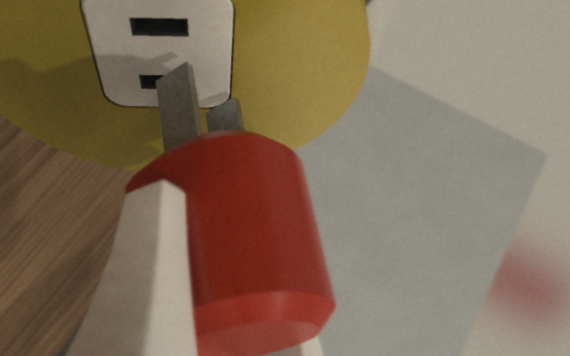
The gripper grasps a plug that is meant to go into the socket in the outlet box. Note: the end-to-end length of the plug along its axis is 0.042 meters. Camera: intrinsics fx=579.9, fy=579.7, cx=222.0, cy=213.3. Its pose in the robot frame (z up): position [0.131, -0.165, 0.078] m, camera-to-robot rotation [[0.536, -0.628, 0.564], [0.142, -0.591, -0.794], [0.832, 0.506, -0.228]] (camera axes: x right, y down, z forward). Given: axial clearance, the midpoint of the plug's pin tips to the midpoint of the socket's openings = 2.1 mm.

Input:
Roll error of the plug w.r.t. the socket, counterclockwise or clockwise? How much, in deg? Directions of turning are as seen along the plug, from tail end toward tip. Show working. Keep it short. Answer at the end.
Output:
Across its tip, its midline runs from (184, 98) to (214, 80)
Matched to the socket, that would run from (179, 91) to (218, 87)
So it's rolled about 37° counterclockwise
So: counterclockwise, 37°
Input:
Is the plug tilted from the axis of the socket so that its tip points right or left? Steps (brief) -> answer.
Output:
Tip at (198, 89)
30 mm back along its center line: (225, 258)
If it were straight, that would be at (193, 260)
The difference has a component of 32.0 px right
At about 7.05 px/mm, that's 32.0 / 7.05 = 4.5 mm
Its tail end leans asin(4.5 / 30) = 9° that way, so its tip points left
So: left
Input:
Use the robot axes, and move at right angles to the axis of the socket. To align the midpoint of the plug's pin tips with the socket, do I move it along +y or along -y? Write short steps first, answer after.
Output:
Move right ≈ -6.0 mm, along [0.55, 0.05, 0.83]
Move to the far side ≈ -4.9 mm, along [0.18, -0.98, -0.06]
y: -6.0 × 0.05 + -4.9 × -0.98 = 4.5 mm
So: +y
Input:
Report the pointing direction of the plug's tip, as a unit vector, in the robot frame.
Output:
[0.72, 0.17, -0.67]
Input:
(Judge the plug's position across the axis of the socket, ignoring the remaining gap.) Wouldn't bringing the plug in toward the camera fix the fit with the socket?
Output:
Yes
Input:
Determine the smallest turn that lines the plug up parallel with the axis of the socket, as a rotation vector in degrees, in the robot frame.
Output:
[2, -9, 0]
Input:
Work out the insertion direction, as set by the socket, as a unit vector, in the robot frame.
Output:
[0.81, 0.19, -0.55]
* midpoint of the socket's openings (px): (162, 56)
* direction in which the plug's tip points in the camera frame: [-0.14, -0.89, 0.43]
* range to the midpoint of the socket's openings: 9.5 cm
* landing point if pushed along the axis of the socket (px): (199, 78)
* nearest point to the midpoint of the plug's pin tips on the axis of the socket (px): (162, 67)
